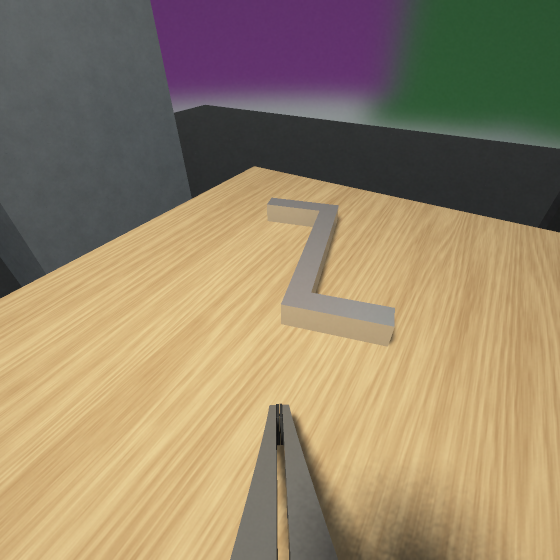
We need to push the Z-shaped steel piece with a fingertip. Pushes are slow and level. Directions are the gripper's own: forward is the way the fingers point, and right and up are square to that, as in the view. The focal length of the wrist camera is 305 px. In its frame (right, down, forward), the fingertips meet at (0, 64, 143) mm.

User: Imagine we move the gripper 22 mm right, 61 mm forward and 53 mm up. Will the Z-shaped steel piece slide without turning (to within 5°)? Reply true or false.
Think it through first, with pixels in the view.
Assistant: The push goes from (279, 416) to (308, 297).
In the view, it goes mostly up.
The center of mass is at (315, 253).
The push's line passes through the center of mass.
Pushing up, through the center of mass, slides it with almost no turn.
Answer: true

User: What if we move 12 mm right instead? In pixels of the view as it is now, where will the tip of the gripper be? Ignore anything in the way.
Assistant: (305, 415)

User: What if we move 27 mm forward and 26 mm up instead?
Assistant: (277, 349)
